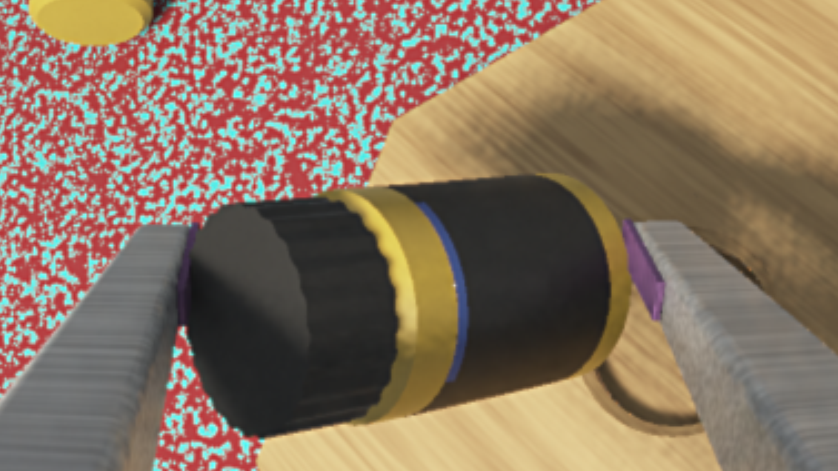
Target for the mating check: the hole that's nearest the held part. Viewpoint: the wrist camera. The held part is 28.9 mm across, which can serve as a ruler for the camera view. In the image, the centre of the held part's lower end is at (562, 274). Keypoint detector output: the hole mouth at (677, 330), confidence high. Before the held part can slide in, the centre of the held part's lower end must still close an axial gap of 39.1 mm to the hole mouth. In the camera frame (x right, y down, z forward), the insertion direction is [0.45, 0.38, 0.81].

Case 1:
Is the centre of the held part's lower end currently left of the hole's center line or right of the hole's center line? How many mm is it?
left, 8.6 mm
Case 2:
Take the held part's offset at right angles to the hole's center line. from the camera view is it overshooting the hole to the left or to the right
to the left
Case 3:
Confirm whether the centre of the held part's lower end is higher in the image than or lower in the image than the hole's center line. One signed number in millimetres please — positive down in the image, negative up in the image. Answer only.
-1.6
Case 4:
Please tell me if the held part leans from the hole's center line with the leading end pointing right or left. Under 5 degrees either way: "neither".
right
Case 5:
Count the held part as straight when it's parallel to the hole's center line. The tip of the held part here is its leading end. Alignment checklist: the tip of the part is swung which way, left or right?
right
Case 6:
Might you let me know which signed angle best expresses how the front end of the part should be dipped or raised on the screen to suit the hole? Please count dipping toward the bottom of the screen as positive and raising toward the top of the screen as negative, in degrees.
+14°
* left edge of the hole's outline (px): (585, 342)
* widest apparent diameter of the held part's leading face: 176 px
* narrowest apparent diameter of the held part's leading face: 126 px
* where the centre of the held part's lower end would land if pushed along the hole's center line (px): (626, 328)
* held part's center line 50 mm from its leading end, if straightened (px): (428, 163)
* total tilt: 34 degrees
